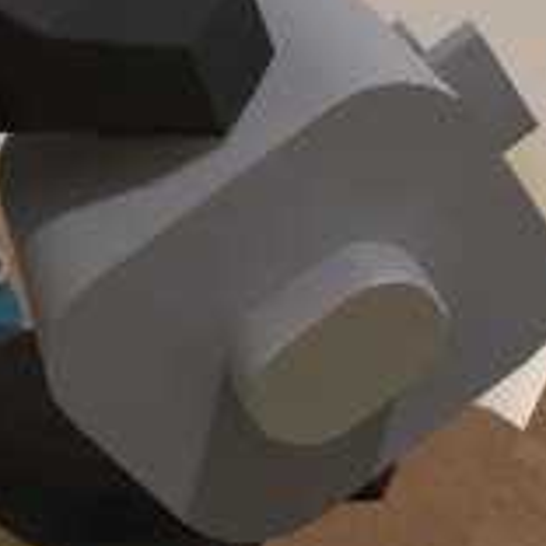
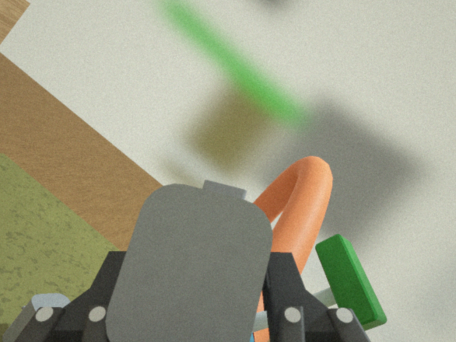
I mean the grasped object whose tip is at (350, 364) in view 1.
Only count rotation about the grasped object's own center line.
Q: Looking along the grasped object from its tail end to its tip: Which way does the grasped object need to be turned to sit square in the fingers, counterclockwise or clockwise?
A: Counterclockwise
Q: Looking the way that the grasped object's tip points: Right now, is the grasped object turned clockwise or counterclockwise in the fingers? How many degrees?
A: Clockwise, 15°
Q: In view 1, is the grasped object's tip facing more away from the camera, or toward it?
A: Toward
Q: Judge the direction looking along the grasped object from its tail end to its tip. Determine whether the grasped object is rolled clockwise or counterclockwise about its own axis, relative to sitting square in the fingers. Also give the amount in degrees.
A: Clockwise, 15°
